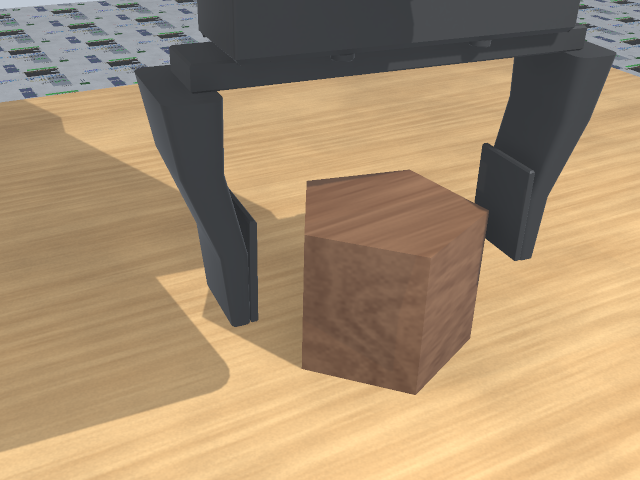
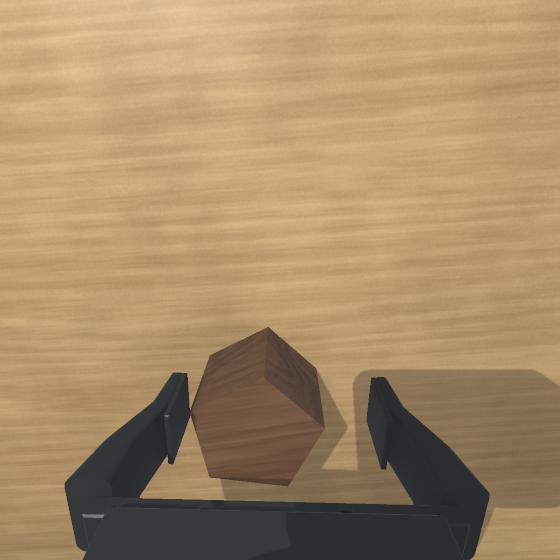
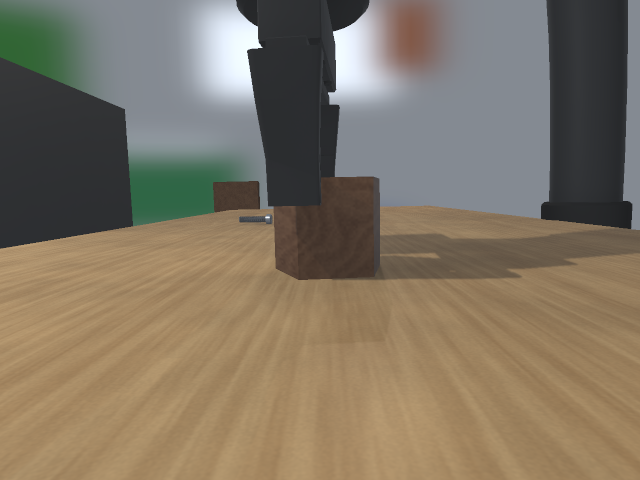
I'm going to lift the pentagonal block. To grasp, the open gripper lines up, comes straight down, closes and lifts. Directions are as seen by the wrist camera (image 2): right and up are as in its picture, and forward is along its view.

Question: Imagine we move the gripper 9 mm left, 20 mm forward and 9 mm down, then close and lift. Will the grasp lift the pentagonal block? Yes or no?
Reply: Yes

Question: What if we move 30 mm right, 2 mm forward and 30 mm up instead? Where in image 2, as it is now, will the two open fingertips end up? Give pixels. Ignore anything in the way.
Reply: [262, 320] and [439, 324]
